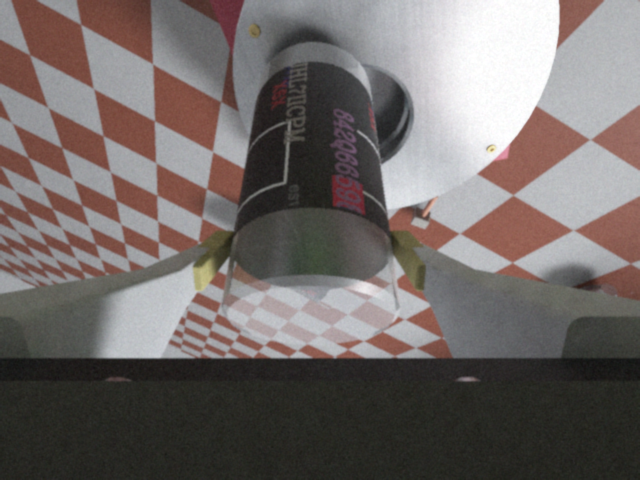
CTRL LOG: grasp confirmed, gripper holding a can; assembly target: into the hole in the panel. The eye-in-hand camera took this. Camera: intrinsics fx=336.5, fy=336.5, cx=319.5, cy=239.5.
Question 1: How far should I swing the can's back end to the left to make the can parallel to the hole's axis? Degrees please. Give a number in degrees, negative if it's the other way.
-1
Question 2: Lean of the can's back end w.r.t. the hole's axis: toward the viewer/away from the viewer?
Away
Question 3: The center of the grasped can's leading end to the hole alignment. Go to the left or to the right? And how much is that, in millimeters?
Right, 21 mm
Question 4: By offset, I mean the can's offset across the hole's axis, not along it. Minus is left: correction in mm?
21 mm
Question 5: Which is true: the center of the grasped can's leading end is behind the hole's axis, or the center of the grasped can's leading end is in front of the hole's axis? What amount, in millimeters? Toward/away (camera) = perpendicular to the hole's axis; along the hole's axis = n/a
In front, 20 mm
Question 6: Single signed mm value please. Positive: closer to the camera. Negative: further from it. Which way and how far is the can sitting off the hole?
20
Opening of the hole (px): [356, 124]
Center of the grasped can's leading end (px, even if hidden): [314, 97]
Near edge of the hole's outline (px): [355, 68]
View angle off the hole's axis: 28°
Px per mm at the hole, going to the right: 1.8
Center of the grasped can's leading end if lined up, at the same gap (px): [357, 131]
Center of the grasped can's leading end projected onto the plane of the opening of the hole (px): [314, 91]
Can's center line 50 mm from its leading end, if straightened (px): [312, 153]
